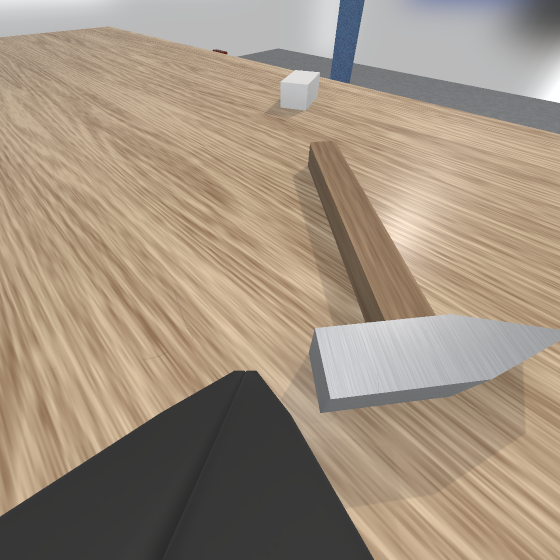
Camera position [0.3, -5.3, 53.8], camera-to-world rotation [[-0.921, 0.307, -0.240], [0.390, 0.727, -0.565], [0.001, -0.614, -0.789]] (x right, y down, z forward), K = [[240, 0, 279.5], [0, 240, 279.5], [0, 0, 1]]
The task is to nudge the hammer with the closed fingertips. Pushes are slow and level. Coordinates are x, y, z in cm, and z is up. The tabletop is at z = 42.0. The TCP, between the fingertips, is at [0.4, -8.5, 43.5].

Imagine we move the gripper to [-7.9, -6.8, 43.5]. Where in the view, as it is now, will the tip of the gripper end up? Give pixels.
[431, 339]

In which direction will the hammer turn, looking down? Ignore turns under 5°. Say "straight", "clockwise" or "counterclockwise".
counterclockwise

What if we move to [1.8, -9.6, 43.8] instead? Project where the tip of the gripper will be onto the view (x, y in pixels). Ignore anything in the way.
[205, 365]
